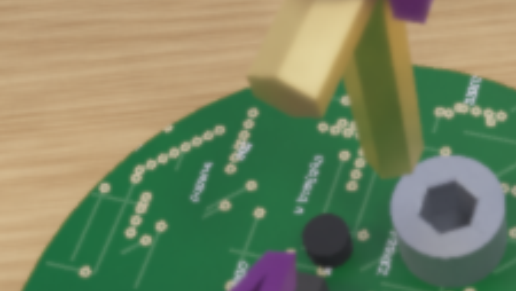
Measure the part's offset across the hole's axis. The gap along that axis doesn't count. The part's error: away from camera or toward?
Away from the camera.
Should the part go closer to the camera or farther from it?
Closer
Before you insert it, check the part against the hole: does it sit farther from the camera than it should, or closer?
Farther
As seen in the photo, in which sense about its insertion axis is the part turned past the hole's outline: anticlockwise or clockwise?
clockwise
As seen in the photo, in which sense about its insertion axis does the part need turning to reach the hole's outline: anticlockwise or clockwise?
anticlockwise
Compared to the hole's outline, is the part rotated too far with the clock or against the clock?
with
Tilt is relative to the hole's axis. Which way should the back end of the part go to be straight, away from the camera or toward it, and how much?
Away from the camera, 5 degrees.
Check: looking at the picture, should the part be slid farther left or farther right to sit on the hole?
Farther right
